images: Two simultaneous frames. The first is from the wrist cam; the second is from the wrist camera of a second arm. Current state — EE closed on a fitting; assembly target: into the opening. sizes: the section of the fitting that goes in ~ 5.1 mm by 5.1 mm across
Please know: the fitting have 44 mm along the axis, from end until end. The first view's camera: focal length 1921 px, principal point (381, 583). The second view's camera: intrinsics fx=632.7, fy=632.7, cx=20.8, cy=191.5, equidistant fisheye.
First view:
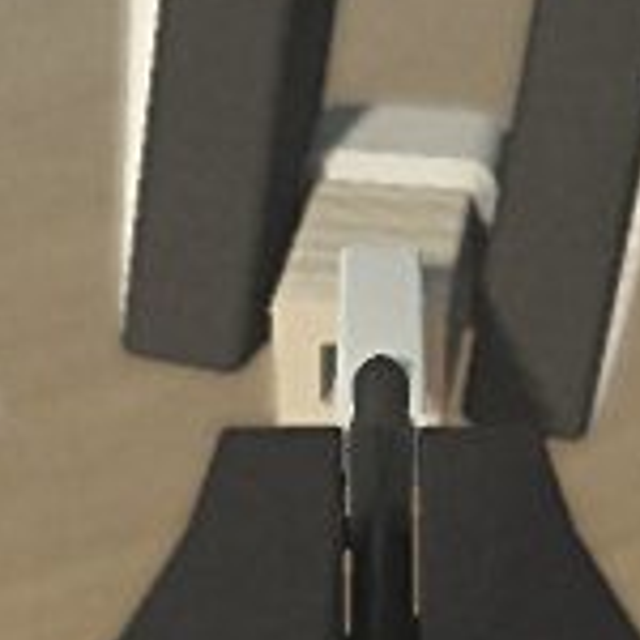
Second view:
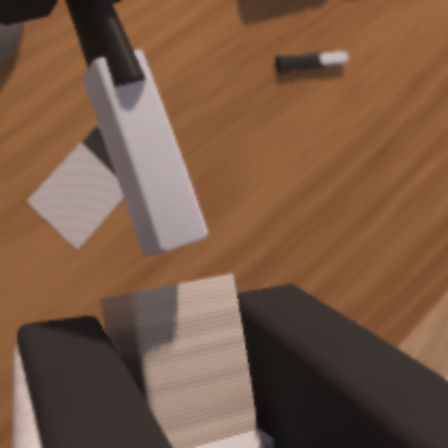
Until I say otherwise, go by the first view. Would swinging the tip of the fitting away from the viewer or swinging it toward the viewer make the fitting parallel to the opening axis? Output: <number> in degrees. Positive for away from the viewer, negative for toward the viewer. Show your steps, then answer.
If it were straight, the fitting would be seen about 33° from end-on
It's seen about 31° from end-on
Its back end leans 33 - 31 = 2° toward the viewer, so its tip points away from the viewer
=> -2

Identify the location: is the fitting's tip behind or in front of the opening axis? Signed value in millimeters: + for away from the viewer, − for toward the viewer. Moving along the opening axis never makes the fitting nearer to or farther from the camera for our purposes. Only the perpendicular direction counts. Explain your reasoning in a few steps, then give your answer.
The first view: tip at (381, 280), opening at (358, 378)
The second view: tip at (175, 247), opening at (163, 287)
Let g be the gap along the axis, d the offset away from the first view's camera, and s the offset to the right in the first view
s ≈ -0.3 mm
In the first view it looks -6.3 mm out along the axis: 0.59 g + 0.81 d = -6.3
In the second view it looks 3.3 mm out along the axis: 1.0 g - 0.01 d = 3.3
Solving: g = 3.2 mm, d = -10.1 mm
=> -10.1

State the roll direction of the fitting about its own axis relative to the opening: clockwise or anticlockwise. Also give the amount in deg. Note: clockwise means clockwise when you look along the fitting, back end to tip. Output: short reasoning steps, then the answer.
Across its tip, its midline runs from (340, 280) to (421, 280)
Matched to the opening, that would run from (340, 280) to (421, 280)
So it's rolled about 0°
=> 0°

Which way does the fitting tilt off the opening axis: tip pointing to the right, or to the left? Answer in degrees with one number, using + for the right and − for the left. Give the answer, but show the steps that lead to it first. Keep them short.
Tip at (381, 280)
30 mm back along its center line: (381, 586)
If it were straight, that would be at (292, 589)
The difference has a component of 84.1 px to the right
At about 19.59 px/mm, that's 84.1 / 19.59 = 4.3 mm
Its back end leans asin(4.3 / 30) = 8° that way, so its tip points to the left
=> -8

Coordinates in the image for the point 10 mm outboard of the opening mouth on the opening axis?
(333, 467)

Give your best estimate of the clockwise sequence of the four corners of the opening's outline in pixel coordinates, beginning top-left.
(318, 341), (398, 348), (397, 413), (320, 406)

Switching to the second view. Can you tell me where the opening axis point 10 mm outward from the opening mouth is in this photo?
(146, 196)

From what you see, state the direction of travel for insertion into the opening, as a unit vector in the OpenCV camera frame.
[0.16, 0.97, -0.20]

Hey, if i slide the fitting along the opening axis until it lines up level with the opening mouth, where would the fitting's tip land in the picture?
(182, 282)

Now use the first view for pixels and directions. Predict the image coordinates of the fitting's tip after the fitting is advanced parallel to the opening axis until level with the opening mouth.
(388, 253)
